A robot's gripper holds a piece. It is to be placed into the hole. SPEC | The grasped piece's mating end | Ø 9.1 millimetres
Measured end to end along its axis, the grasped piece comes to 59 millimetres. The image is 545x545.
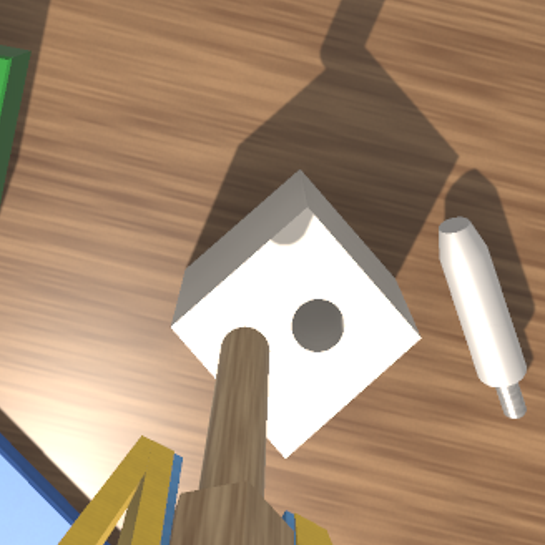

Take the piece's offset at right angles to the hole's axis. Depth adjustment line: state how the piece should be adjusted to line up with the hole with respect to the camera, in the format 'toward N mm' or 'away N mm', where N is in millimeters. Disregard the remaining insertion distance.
away 5 mm
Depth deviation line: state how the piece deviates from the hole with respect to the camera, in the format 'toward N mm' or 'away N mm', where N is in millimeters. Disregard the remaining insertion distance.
toward 5 mm
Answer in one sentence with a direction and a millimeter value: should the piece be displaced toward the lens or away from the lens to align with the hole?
It should be displaced 5 mm away from the lens.
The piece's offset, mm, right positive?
-15 mm
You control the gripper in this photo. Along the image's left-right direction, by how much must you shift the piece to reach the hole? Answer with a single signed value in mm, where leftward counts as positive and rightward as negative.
-15 mm
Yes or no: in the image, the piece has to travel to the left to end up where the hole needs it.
No
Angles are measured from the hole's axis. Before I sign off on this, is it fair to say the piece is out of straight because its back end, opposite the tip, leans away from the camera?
Yes
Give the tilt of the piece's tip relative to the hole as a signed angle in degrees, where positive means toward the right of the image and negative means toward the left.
+2°
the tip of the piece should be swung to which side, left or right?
left
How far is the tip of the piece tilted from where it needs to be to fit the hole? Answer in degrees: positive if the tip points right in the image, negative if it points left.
+2°
